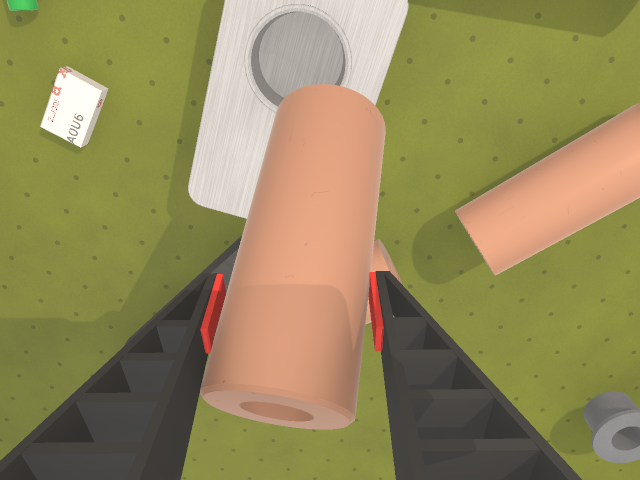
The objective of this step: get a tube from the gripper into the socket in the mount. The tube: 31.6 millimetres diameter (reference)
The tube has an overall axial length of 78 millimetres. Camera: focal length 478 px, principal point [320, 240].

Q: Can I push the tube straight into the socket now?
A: Not yet. Swing the tube's rear end 8° right and 33° up in the image, pivoting on its tip. Shift the tube 10.4 mm left and 14.4 mm up in the image. Then guide it straight in.
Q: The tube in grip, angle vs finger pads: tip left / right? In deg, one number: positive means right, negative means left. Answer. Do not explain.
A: +9
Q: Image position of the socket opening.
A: [298, 64]
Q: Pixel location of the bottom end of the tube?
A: [329, 128]
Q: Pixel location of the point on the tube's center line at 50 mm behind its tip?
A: [300, 285]
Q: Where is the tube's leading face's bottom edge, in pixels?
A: [333, 165]
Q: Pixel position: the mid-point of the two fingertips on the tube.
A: [296, 283]
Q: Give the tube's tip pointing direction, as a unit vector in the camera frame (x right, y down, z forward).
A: [0.15, -0.85, 0.51]
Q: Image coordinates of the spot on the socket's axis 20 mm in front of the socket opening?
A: [294, 70]
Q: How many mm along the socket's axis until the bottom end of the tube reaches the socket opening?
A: Hard to tell from nearly end-on: roughly 30 to 48 mm. A look from the side would help.
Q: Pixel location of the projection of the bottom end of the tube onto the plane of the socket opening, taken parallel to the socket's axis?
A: [328, 107]
